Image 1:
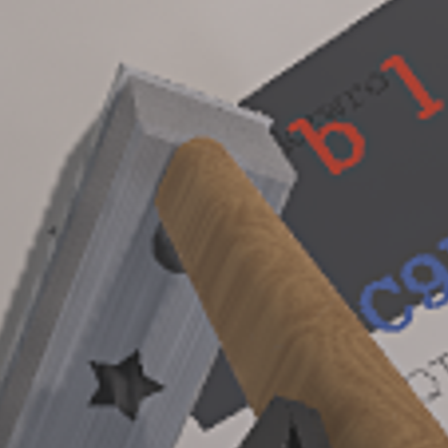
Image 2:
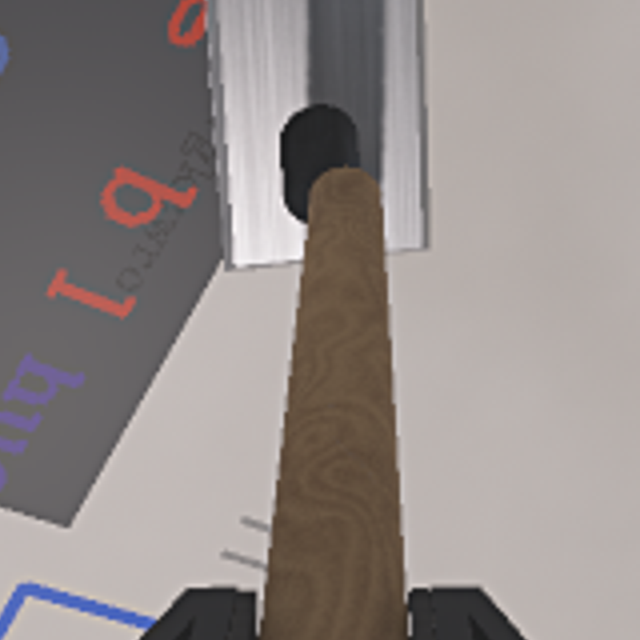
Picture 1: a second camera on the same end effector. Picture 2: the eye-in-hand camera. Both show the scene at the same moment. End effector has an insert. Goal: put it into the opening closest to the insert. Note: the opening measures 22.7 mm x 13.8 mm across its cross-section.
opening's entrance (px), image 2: (320, 166)
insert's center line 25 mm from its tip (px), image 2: (344, 302)
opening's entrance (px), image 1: (190, 228)
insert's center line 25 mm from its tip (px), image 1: (223, 232)

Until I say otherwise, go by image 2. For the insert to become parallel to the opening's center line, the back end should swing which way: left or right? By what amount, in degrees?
8 degrees right

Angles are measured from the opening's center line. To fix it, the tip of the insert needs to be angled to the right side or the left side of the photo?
It needs to be angled to the left side.

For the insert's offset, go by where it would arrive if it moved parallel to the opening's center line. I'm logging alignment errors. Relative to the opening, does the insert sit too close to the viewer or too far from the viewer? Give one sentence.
It sits too far from the viewer.

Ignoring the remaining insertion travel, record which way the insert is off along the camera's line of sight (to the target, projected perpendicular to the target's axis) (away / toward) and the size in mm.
Away, 11 mm
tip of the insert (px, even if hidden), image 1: (191, 181)

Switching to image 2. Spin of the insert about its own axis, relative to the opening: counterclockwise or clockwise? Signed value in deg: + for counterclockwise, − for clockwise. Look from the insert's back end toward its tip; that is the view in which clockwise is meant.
-2
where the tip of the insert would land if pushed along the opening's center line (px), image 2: (345, 220)
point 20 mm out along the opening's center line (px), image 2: (332, 218)
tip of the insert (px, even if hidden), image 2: (346, 223)
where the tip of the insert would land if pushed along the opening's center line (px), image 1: (191, 180)
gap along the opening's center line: 1 mm

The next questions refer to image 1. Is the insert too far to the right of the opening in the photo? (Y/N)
Y

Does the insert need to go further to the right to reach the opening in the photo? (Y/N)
N
